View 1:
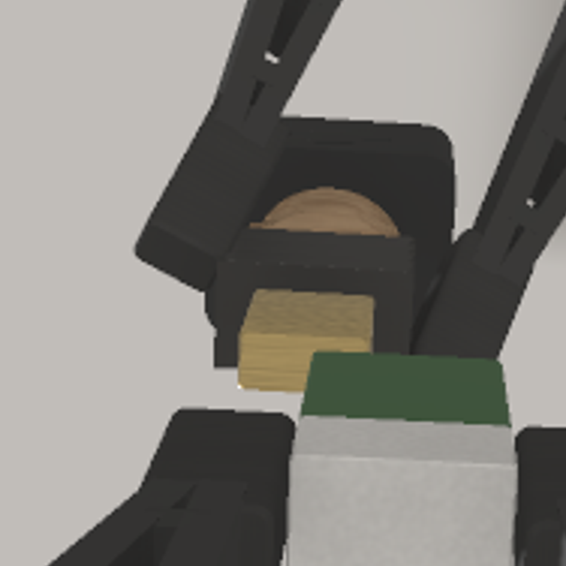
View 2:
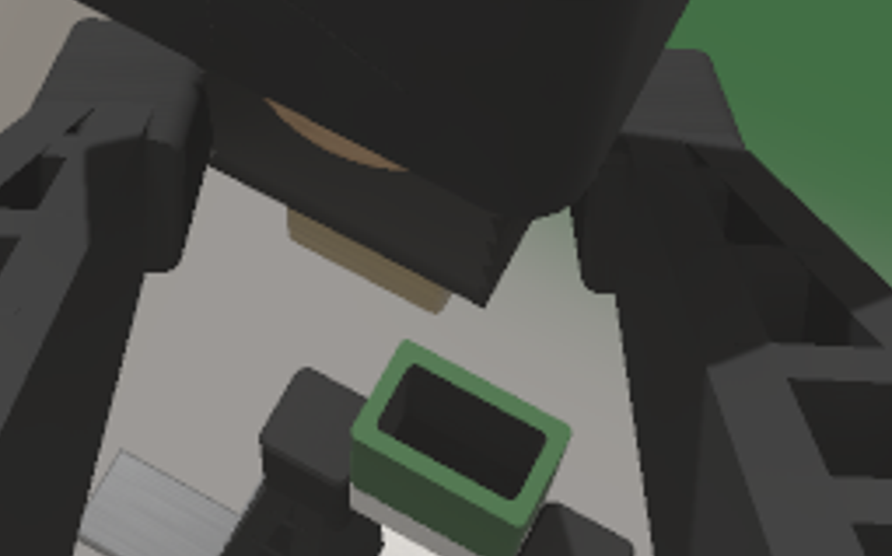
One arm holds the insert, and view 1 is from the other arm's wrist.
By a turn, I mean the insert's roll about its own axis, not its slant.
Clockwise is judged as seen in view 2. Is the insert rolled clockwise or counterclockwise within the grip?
clockwise
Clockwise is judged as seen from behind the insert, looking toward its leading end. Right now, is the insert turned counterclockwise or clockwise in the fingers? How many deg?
26 degrees clockwise
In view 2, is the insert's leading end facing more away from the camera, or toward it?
away
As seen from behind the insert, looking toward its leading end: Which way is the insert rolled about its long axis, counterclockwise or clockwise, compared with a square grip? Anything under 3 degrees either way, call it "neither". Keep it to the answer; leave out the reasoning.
clockwise
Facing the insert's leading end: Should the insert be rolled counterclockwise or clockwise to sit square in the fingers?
clockwise
